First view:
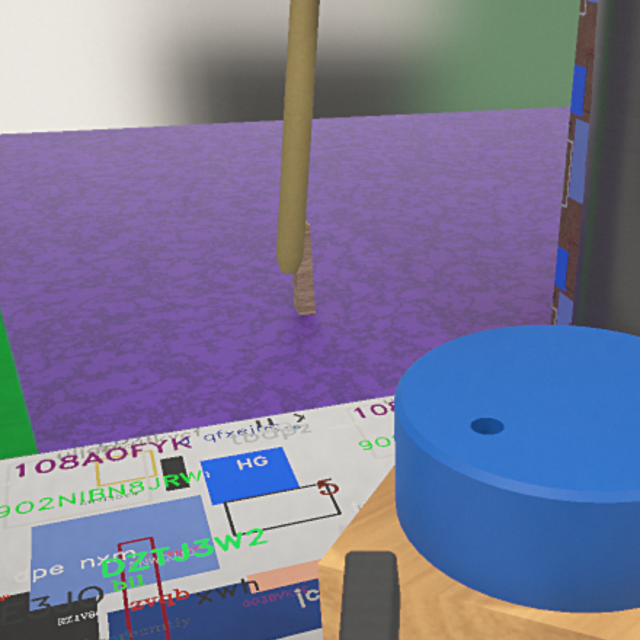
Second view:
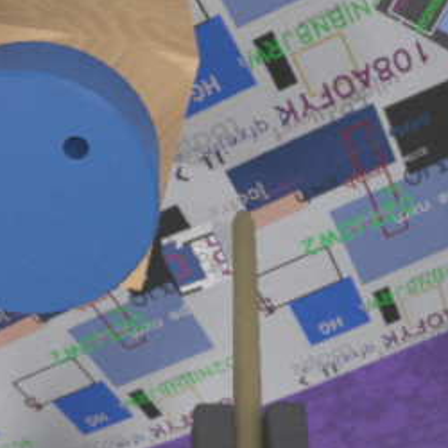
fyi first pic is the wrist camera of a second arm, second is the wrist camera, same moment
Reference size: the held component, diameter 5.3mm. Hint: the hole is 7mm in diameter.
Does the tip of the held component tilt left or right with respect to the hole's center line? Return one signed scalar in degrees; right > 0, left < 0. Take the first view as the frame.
-6
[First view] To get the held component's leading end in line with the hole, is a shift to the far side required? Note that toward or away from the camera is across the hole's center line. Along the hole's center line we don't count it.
No
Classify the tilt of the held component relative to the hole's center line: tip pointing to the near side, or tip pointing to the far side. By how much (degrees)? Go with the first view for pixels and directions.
Near side, 14°
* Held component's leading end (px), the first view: (288, 272)
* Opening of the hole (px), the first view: (487, 426)
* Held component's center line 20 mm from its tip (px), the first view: (295, 167)
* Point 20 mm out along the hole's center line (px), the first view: (492, 337)
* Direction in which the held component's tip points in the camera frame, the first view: [-0.12, 0.95, 0.29]
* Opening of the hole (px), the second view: (76, 148)
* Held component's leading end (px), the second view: (243, 214)
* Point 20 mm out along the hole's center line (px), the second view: (67, 183)
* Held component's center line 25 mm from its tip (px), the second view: (245, 301)
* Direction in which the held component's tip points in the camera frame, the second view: [0.05, -0.80, 0.59]
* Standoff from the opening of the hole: 29.1 mm
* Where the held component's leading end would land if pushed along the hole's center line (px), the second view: (231, 159)
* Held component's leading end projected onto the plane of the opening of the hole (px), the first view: (298, 401)
